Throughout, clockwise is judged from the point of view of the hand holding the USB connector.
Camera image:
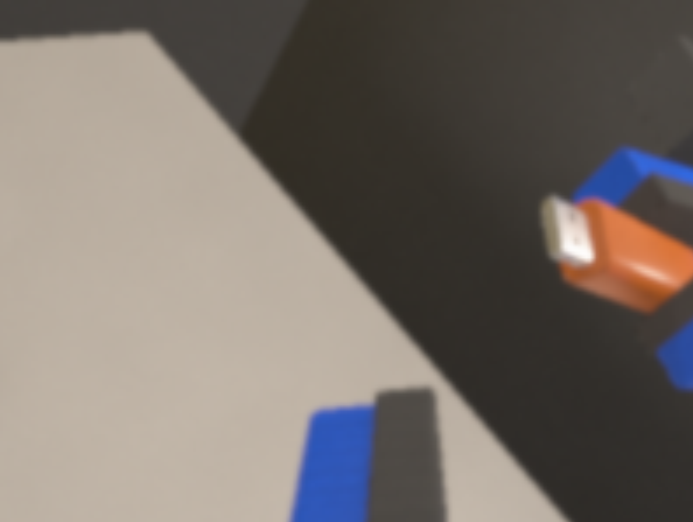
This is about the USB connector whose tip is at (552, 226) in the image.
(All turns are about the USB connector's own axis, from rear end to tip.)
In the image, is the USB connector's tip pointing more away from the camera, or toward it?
toward

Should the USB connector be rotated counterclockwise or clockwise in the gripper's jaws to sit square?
clockwise
